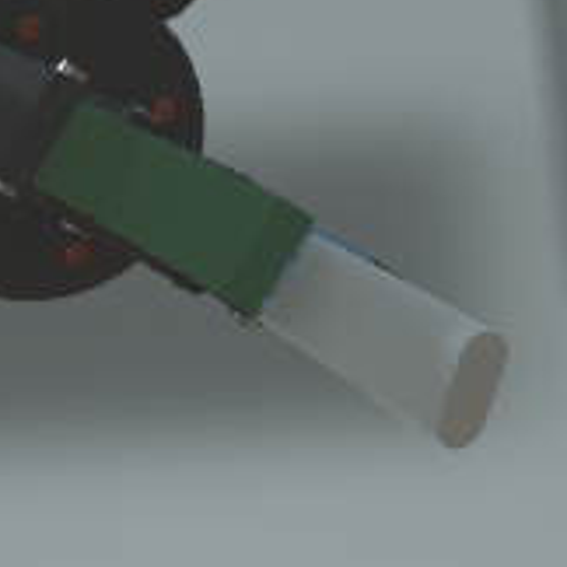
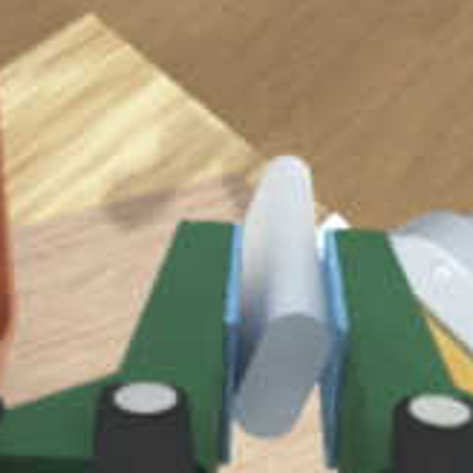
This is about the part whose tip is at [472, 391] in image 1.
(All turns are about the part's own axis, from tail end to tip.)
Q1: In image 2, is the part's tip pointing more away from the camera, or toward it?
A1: away
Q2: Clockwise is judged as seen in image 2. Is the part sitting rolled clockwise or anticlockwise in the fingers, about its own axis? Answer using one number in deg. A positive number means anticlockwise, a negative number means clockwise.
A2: -19
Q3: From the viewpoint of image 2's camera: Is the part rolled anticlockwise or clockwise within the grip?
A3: clockwise
